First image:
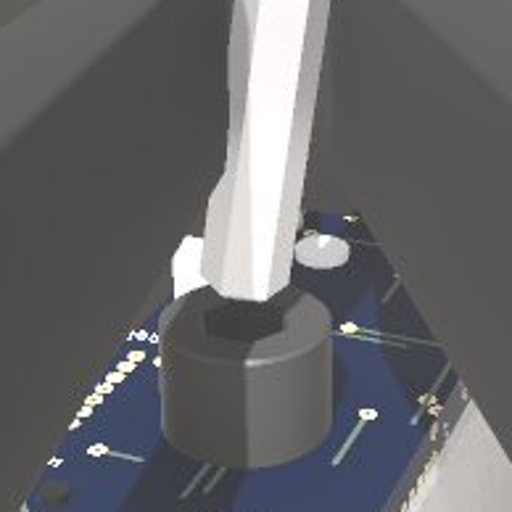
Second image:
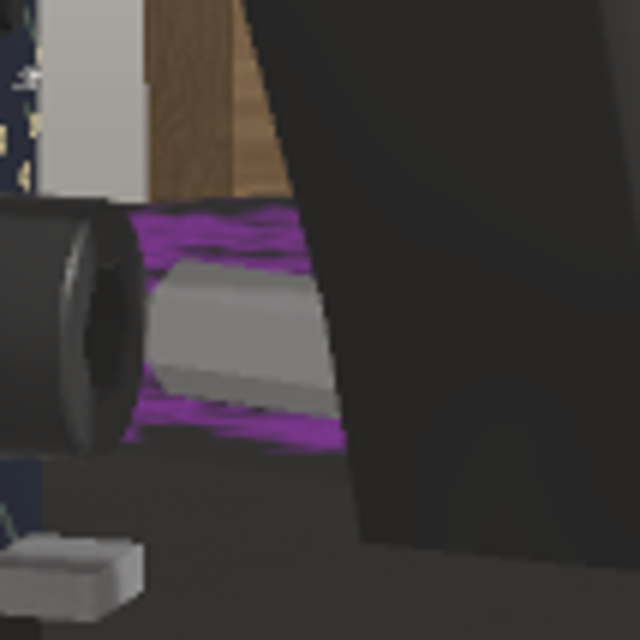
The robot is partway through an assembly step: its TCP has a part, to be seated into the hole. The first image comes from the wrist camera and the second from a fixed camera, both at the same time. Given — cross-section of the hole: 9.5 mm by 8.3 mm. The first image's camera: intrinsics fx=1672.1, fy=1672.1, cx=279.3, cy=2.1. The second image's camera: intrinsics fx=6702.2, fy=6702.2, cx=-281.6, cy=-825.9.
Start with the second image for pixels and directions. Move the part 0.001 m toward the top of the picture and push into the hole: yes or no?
No. That move goes the wrong way. Tilt the part's back end 4° toward the top of the picture and 7° further from the camera, pivoting on its tip. Roll it 23° clockwise, as seen from its back end. Shift the part 0.001 m toward the bottom of the picture. Then guide it straight in.
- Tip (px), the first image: [243, 283]
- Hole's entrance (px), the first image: [244, 318]
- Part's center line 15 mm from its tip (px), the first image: [262, 145]
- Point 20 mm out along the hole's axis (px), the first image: [241, 133]
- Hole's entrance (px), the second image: [107, 331]
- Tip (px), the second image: [167, 325]
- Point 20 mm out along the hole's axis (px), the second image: [395, 350]
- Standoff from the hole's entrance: 0.004 m
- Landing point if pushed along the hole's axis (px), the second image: [106, 321]
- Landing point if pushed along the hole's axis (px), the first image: [243, 321]
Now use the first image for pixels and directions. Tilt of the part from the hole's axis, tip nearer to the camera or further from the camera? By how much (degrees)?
Further, 1°
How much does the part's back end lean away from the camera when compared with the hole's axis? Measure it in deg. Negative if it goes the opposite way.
-1
